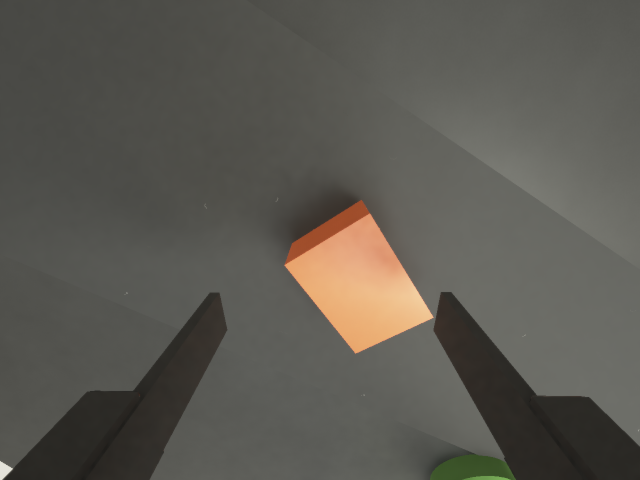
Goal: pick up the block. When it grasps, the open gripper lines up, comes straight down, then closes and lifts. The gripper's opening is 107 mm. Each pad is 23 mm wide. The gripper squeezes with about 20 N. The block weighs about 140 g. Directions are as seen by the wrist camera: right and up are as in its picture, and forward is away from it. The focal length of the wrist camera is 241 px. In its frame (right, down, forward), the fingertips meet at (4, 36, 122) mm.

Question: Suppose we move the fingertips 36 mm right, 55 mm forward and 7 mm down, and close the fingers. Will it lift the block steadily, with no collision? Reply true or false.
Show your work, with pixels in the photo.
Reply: Open fingertips: (302, 297) and (449, 297)
Their height above the table: 8 mm
Way in: clear.
The fingers overlap it by 25 mm from their tips.
Width at the pads: 71 mm
Once gripped, the pads press on it about 15° from head-on.
Weight: about 140 g
Center of mass: (358, 278), 24 mm horizontally from the middle of where it's gripped
The pads can hold that.
Answer: true
